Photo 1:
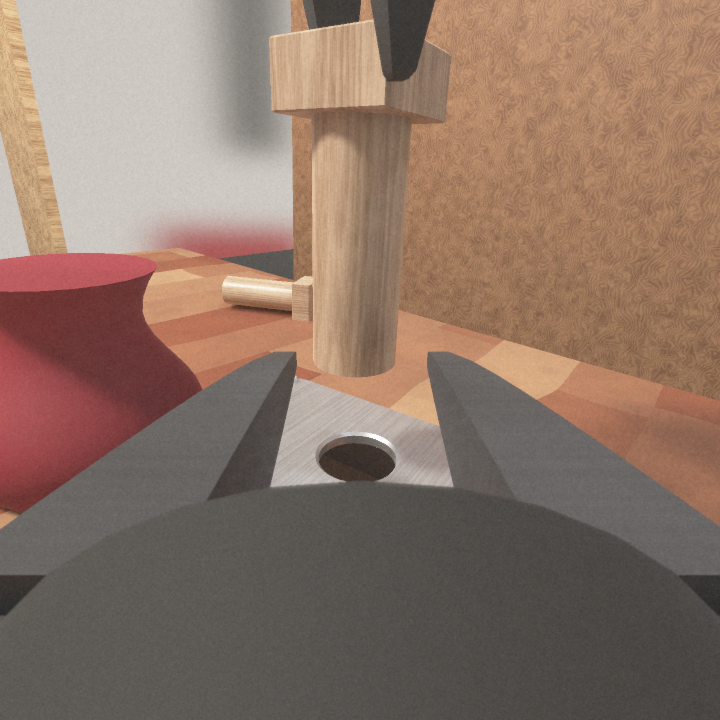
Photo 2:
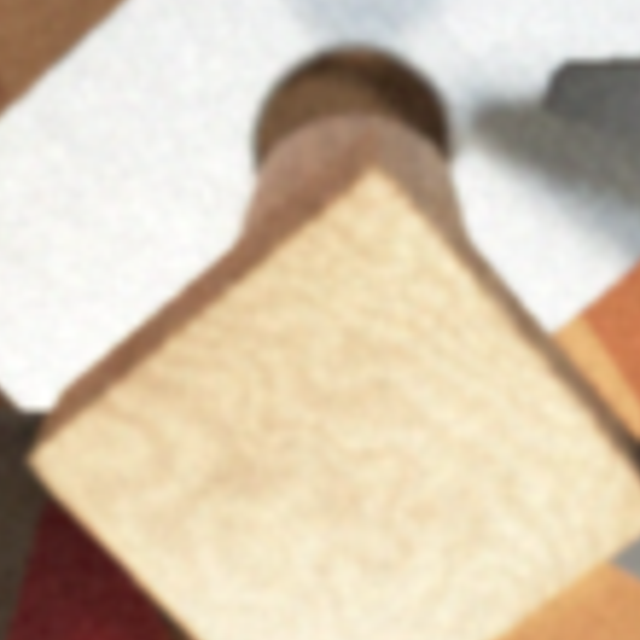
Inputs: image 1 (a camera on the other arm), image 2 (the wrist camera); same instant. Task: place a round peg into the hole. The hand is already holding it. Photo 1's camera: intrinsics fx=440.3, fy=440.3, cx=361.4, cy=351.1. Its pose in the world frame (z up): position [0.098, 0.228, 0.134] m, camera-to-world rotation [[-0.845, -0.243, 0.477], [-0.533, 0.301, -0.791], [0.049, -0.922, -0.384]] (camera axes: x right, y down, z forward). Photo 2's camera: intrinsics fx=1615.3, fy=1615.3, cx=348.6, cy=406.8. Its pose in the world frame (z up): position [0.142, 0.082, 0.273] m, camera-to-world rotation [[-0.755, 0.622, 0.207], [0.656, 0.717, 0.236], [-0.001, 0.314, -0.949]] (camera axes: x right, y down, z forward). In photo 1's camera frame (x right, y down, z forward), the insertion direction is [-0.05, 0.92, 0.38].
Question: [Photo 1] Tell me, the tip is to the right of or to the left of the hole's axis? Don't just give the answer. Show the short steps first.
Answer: Tip at (354, 359), hole at (357, 455)
Gap along the axis ≈ 38.8 mm
Pushed straight in, it lands at (349, 456)
Its miss has a component of 7.8 px left
Scale that way ≈ 2.71 px/mm
Offset = 7.8 / 2.71 = 2.9 mm
Answer: Left
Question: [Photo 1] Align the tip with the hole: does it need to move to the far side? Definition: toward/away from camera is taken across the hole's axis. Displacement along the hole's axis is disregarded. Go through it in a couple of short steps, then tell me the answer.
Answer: Tip at (354, 359), hole at (357, 455)
Gap along the axis ≈ 38.8 mm
Pushed straight in, it lands at (349, 456)
Its miss has a component of 1.7 px to the near side
Scale that way ≈ 1.63 px/mm
Offset = 1.7 / 1.63 = 1.0 mm
Answer: Yes
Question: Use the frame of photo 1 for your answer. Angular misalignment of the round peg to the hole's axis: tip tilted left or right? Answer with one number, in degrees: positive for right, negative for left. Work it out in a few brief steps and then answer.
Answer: Tip at (354, 359)
50 mm back along its center line: (359, 201)
If it were straight, that would be at (361, 202)
The difference has a component of 2.2 px left
At about 3.44 px/mm, that's 2.2 / 3.44 = 0.6 mm
Its tail end leans asin(0.6 / 50) = 1° that way, so its tip points right
Answer: 1
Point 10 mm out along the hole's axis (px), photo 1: (358, 431)
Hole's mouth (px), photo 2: (353, 149)
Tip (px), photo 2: (355, 223)
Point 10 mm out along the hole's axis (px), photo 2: (353, 160)
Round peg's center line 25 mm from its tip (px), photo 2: (353, 273)
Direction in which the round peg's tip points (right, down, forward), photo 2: [0.01, -0.32, 0.95]
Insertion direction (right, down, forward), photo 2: [0.00, -0.31, 0.95]
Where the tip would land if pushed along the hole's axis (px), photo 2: (354, 169)
